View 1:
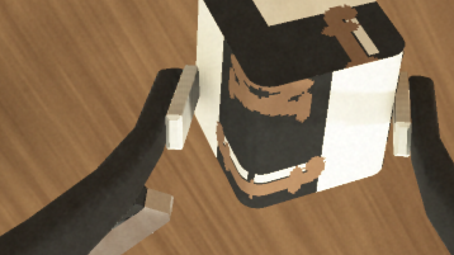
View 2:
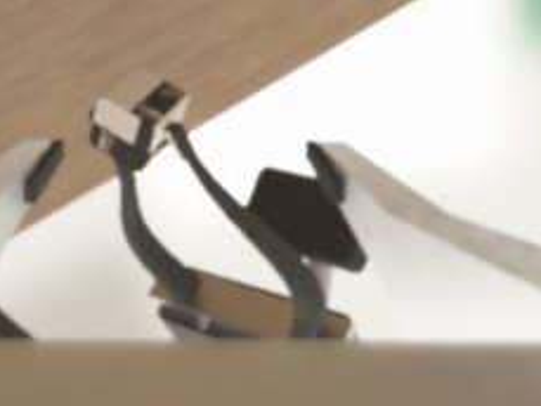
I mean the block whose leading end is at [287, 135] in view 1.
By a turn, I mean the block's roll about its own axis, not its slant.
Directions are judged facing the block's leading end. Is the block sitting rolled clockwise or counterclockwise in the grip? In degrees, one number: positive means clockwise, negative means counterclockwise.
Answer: 27.3
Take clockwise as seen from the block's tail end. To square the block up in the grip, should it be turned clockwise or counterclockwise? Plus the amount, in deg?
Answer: Clockwise, 27.3°
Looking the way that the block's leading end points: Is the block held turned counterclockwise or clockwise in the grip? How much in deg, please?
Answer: Counterclockwise, 27.3°
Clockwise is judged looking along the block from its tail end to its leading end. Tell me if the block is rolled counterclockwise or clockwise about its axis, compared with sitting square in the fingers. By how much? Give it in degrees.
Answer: Counterclockwise, 27.3°
